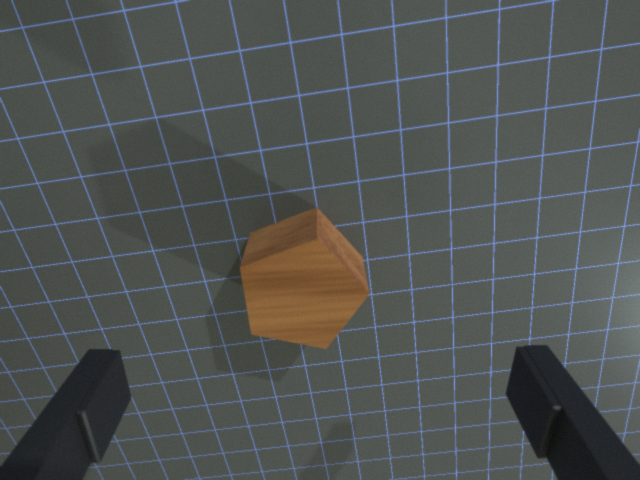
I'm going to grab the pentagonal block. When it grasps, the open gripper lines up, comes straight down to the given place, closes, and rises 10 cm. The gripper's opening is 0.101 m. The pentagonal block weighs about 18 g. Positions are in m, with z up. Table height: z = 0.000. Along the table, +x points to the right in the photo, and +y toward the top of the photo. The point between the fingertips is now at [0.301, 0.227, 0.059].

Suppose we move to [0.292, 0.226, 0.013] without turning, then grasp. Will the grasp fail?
No

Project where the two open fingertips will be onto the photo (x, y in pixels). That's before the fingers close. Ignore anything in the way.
[150, 285] and [435, 283]

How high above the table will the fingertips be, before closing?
0.013 m
